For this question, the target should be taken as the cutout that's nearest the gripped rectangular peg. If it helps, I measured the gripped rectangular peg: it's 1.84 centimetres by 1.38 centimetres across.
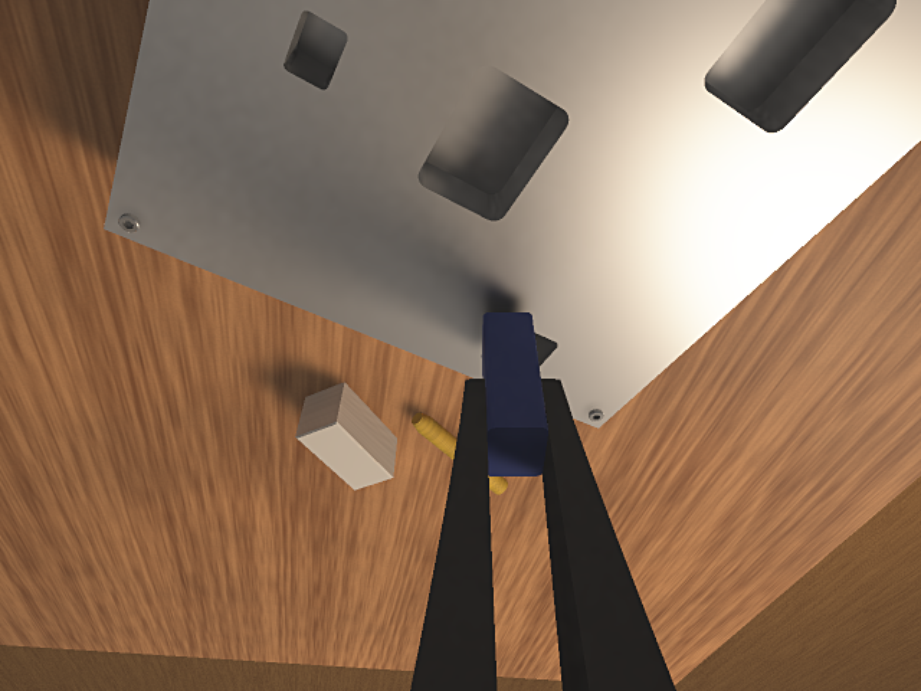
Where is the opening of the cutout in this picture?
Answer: [523, 355]

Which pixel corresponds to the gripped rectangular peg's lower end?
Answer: [506, 337]

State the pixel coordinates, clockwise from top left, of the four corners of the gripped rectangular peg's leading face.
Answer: [482, 312], [532, 312], [528, 360], [481, 360]

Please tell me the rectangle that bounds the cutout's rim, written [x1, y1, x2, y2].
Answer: [487, 326, 560, 382]

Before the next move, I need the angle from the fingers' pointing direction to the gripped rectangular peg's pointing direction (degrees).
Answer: 1°

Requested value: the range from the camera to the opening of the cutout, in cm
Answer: 18.1 cm

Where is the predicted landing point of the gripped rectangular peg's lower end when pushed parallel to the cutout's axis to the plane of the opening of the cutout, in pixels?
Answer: [505, 328]

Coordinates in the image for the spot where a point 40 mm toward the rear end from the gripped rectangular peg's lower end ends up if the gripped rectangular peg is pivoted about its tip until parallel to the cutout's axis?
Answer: [515, 450]

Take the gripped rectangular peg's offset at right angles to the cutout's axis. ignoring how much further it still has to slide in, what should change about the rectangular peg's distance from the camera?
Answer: make it farther

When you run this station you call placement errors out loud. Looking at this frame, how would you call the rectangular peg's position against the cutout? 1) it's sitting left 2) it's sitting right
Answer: 1

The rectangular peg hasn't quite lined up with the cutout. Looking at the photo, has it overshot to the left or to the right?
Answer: It has overshot to the left.

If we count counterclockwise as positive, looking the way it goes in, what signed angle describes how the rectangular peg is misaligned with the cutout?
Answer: 30°

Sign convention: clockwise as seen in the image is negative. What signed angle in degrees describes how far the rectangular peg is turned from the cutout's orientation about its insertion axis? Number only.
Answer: 30
